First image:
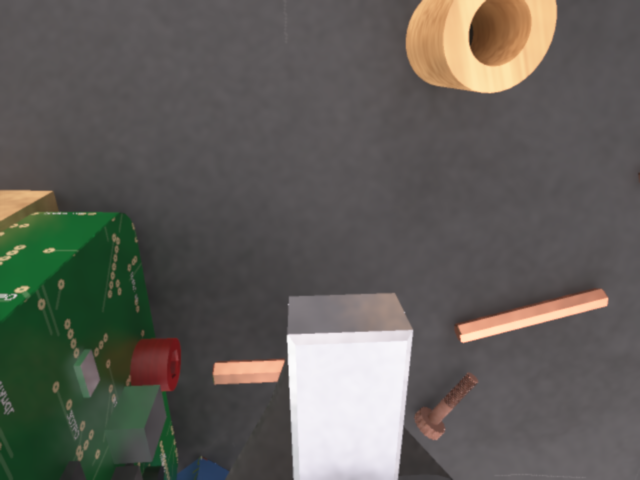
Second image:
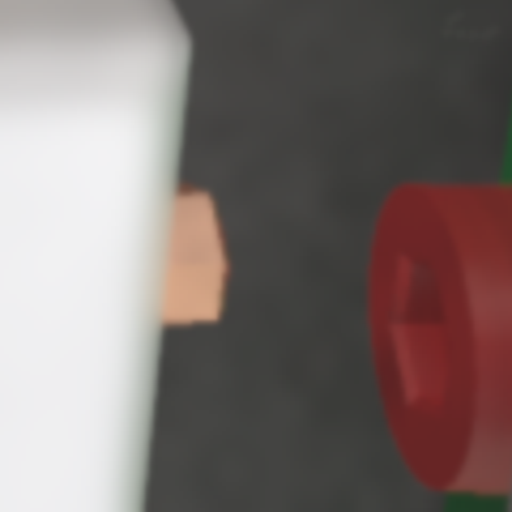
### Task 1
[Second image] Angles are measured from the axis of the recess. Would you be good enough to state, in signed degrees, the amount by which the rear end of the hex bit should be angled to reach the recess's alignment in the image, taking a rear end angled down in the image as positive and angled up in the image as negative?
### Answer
-3°
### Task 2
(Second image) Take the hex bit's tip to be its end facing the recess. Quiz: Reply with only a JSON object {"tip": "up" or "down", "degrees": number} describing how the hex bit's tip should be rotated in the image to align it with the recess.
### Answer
{"tip": "down", "degrees": 3}
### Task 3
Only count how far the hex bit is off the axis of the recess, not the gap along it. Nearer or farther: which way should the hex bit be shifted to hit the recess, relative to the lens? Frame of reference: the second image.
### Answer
Farther
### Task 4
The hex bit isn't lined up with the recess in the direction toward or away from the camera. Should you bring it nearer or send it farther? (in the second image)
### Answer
Farther
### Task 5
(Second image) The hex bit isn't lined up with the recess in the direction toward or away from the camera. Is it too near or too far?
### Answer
Too near
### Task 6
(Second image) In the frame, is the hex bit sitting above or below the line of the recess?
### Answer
Above
